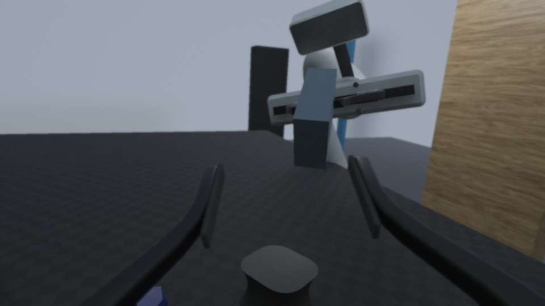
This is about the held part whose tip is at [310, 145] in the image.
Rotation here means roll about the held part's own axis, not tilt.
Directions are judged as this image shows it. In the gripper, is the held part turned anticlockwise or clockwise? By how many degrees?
Clockwise, 16°

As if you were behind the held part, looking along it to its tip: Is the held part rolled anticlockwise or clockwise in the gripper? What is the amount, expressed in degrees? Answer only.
Anticlockwise, 16°

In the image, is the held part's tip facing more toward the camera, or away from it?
Toward

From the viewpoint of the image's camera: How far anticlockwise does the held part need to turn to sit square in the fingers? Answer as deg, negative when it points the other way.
16

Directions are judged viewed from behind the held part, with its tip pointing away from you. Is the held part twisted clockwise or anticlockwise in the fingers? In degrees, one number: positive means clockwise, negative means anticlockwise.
-16
